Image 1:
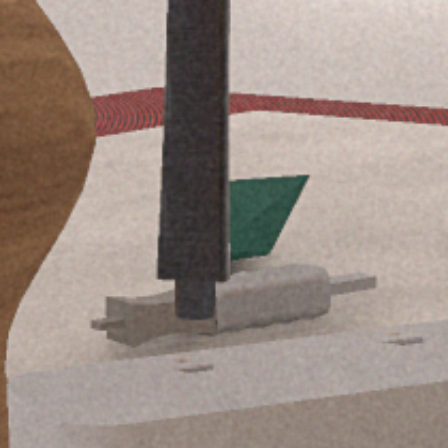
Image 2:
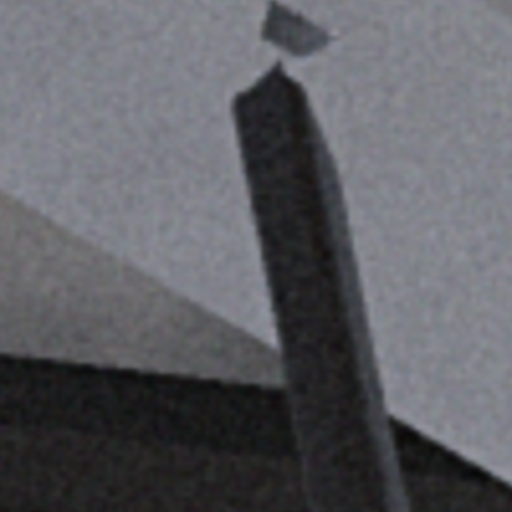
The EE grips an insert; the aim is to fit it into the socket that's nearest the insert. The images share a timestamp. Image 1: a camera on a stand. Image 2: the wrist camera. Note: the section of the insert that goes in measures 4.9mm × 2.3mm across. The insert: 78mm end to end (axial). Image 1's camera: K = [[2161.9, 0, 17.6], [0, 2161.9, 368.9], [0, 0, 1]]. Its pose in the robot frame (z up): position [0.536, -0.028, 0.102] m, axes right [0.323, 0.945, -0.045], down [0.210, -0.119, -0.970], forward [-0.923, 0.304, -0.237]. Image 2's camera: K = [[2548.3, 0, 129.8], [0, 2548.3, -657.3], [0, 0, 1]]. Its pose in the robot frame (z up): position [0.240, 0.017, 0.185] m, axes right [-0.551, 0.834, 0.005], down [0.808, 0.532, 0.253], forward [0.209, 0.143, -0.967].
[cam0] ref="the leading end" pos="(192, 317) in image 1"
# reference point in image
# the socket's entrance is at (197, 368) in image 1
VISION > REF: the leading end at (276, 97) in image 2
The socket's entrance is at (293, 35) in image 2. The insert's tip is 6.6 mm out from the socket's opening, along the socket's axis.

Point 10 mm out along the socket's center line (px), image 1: (195, 286)
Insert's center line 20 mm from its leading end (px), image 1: (195, 149)
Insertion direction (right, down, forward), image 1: [0.05, 0.97, 0.24]
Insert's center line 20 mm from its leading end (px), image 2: (318, 306)
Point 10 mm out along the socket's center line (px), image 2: (304, 122)
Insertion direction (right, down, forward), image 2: [0.00, -0.25, 0.97]
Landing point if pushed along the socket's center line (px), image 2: (270, 41)
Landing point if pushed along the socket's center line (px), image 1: (193, 371)
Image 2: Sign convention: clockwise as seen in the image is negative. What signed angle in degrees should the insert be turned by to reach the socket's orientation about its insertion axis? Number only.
36
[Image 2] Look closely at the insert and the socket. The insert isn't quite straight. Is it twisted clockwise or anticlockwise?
clockwise
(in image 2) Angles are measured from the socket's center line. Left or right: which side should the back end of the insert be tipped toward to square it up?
Left
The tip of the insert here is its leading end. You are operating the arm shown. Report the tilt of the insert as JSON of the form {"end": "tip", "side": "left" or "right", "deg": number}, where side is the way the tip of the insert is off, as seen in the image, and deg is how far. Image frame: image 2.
{"end": "tip", "side": "left", "deg": 3}
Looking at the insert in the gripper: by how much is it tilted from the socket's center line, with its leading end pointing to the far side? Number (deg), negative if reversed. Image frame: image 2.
-2
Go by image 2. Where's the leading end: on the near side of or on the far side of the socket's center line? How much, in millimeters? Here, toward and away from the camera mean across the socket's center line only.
0.2 mm to the far side
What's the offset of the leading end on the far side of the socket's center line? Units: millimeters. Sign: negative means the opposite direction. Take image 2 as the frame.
0.2
